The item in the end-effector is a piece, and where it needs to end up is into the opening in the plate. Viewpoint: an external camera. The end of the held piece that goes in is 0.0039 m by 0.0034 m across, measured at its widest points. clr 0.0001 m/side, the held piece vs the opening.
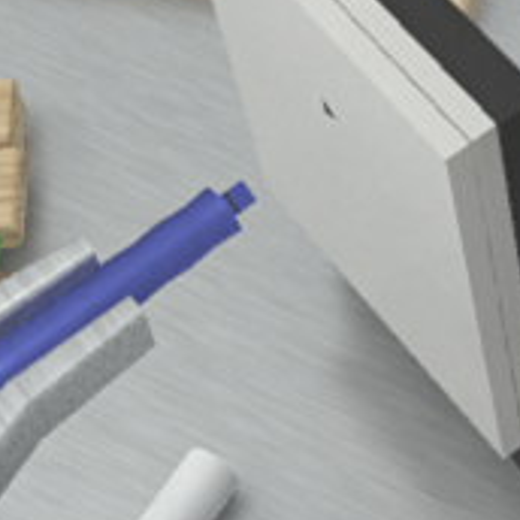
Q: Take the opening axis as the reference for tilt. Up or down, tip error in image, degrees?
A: Up 2°
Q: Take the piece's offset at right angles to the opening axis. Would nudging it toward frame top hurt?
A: No
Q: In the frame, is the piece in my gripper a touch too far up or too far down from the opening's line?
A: down
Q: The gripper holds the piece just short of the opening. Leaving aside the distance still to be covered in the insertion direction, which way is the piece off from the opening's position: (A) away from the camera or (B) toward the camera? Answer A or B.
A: B
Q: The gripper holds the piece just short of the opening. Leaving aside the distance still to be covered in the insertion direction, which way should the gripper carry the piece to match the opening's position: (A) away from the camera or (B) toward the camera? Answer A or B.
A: A
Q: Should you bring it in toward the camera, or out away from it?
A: Out away from it
